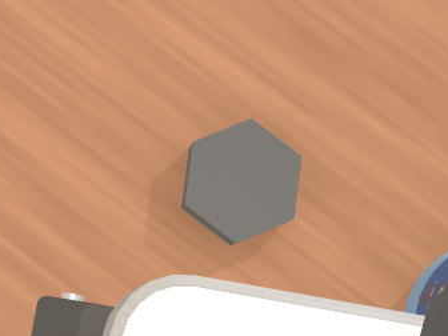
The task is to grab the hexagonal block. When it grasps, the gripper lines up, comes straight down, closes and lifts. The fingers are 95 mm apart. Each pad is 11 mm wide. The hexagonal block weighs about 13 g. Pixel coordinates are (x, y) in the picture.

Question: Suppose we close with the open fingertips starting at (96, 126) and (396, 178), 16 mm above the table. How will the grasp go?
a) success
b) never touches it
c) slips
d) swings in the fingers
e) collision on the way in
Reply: b
